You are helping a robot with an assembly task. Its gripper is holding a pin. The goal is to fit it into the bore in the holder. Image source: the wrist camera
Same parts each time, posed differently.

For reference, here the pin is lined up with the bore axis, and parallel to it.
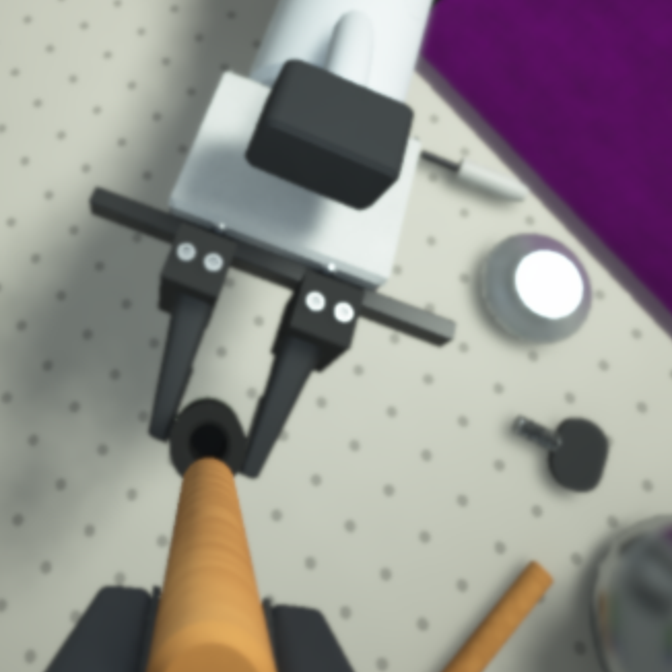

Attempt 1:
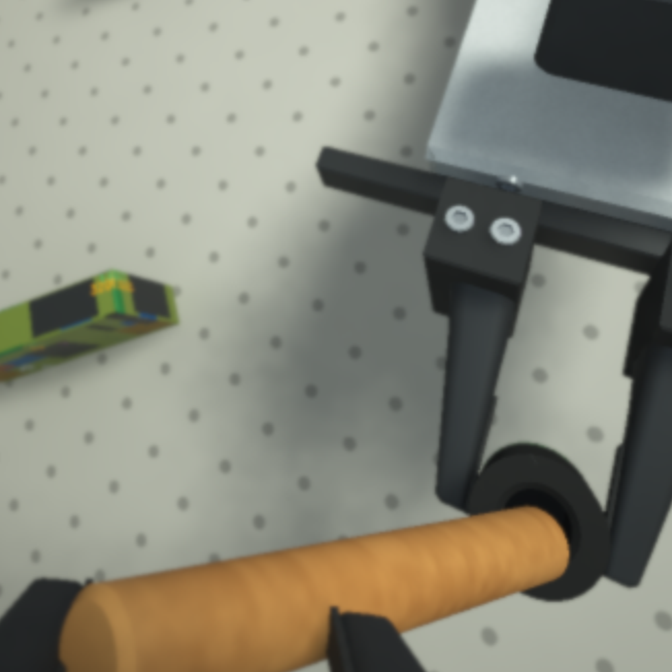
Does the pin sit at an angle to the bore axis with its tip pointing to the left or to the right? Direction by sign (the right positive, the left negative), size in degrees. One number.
24
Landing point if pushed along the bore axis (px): [537, 537]

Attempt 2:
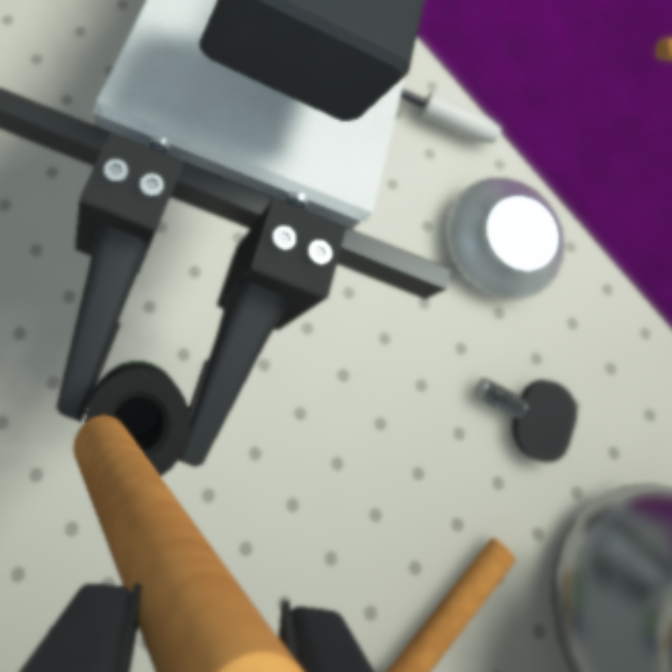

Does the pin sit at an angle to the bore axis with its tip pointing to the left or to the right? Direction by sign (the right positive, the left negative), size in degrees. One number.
-10
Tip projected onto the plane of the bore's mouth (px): [101, 436]

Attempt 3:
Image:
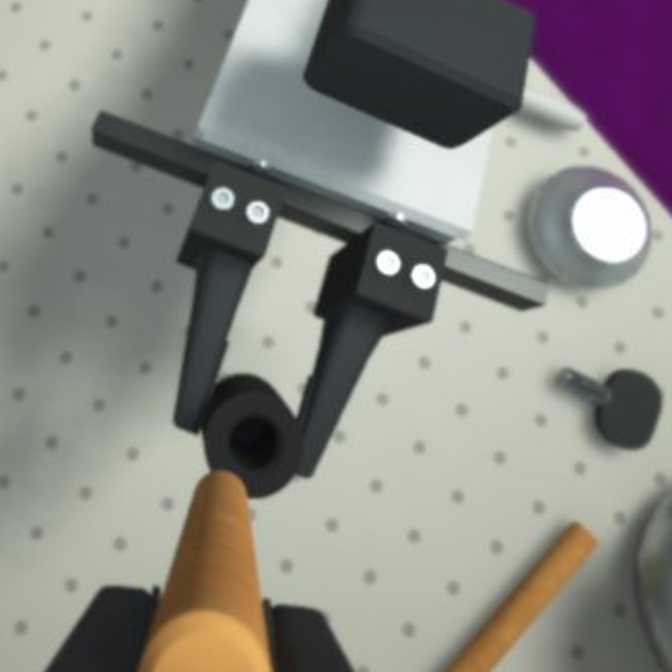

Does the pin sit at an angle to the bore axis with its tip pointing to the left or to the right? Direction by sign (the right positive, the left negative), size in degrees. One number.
2
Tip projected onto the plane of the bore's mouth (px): [215, 473]

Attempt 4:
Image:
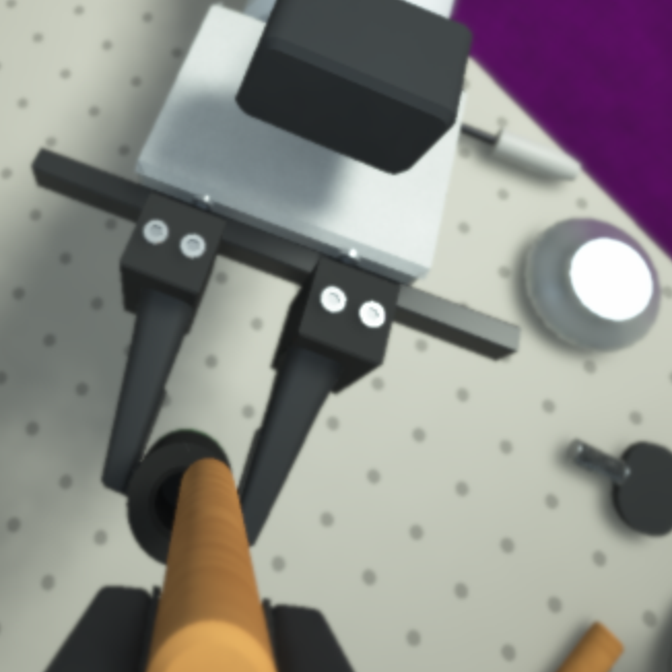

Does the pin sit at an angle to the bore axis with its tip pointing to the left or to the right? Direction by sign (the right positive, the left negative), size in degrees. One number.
0
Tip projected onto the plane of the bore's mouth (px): [208, 484]

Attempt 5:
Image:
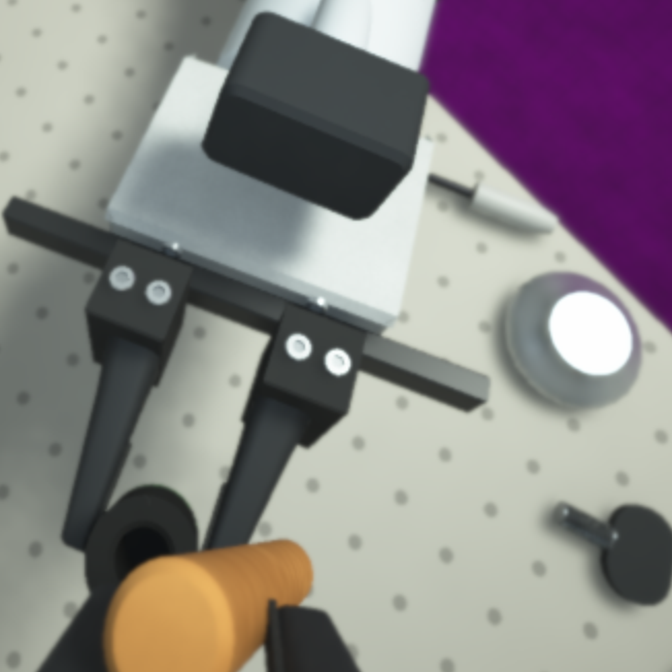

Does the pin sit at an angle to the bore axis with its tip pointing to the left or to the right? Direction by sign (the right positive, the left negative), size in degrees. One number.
12
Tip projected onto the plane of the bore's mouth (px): [281, 566]

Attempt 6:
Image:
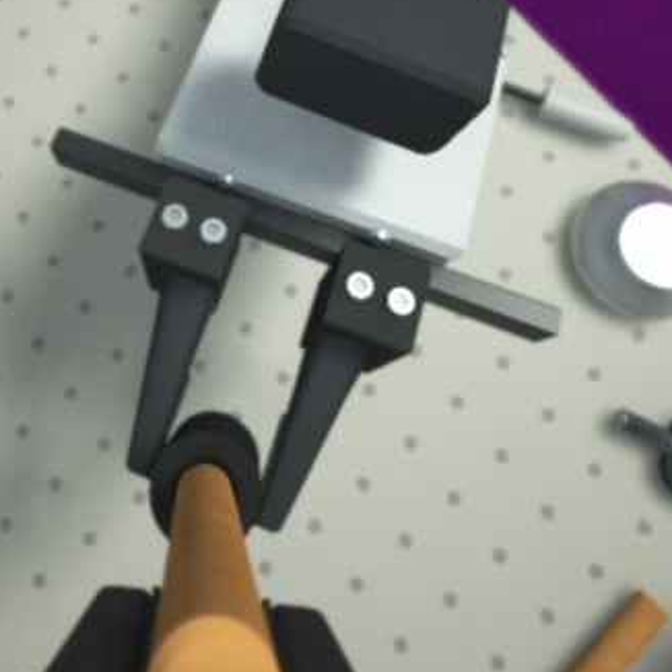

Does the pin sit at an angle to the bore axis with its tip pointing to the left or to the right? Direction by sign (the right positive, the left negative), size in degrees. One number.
-4
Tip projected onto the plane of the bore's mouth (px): [204, 492]

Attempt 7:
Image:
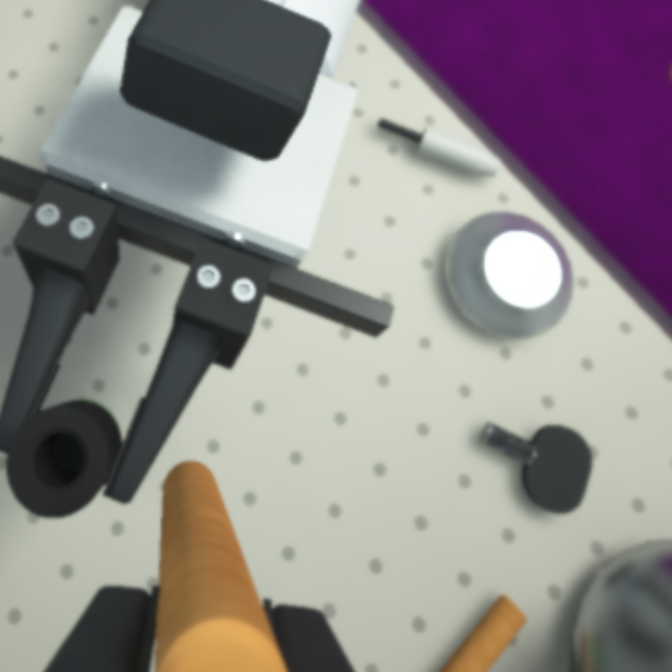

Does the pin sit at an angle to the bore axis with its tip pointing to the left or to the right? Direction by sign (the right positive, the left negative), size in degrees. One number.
-3
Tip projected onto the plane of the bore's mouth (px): [191, 477]
